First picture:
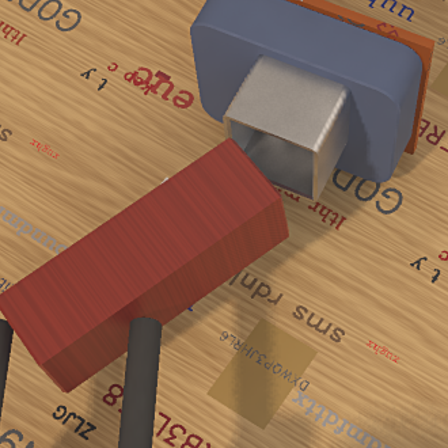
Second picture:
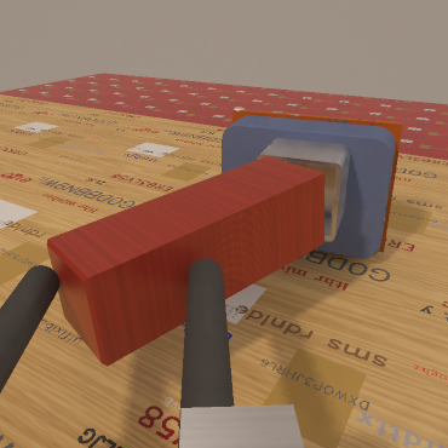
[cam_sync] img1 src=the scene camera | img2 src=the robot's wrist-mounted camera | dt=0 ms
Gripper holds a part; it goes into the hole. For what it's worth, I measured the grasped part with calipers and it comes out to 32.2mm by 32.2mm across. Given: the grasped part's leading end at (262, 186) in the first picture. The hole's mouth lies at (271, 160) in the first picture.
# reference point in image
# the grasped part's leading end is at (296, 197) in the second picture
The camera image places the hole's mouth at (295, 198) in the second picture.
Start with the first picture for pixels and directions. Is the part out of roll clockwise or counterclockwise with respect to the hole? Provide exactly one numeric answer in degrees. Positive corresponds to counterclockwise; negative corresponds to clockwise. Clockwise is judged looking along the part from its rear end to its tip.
3
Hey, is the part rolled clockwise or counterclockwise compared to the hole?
counterclockwise
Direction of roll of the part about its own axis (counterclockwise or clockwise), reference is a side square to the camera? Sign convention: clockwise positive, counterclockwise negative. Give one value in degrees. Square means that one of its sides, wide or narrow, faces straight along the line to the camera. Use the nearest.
-28
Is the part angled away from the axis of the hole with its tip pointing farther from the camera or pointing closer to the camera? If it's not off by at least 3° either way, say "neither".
closer
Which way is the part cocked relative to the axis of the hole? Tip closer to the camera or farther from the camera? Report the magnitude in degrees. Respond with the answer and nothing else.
closer, 13°
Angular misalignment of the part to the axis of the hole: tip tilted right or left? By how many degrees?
right, 26°
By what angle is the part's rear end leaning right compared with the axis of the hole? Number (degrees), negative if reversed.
-26
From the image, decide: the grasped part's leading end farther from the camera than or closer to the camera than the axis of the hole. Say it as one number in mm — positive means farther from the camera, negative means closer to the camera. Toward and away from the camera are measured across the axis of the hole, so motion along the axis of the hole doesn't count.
-7.7
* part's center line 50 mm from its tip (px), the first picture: (153, 261)
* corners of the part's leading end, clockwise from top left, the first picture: (233, 139), (281, 194), (289, 231), (244, 179)
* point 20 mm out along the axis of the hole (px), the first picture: (249, 201)
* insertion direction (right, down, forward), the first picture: [0.42, -0.84, 0.35]
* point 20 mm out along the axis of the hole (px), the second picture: (284, 214)
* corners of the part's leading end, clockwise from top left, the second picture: (270, 158), (324, 174), (323, 239), (273, 217)
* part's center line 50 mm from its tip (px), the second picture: (207, 239)
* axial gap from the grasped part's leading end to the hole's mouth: 15.4 mm
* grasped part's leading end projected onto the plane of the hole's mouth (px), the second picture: (304, 185)
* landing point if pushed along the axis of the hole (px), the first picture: (279, 154)
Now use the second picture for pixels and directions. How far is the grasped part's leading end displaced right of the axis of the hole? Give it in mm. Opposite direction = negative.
3.5
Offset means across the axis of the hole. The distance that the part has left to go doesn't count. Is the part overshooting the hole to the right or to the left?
right
